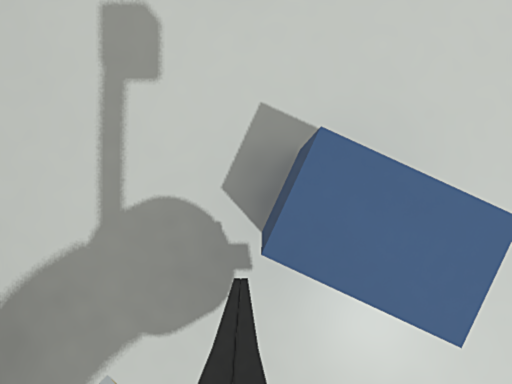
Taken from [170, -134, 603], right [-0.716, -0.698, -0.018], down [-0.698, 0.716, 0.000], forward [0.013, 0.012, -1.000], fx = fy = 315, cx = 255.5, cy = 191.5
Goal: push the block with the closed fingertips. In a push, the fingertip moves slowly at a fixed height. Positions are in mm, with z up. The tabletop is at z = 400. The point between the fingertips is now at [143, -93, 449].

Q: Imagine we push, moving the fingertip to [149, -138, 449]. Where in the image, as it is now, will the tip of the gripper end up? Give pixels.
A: [297, 216]

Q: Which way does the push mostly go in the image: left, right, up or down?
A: up

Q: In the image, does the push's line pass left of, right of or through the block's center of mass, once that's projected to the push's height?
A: Left of it

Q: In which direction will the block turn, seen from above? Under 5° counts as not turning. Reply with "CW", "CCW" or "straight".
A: CW

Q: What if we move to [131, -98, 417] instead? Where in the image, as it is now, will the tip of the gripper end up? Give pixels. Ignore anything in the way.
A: [265, 280]

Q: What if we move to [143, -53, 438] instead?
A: [191, 335]

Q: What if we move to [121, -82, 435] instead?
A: [258, 325]

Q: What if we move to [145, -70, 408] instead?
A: [218, 292]
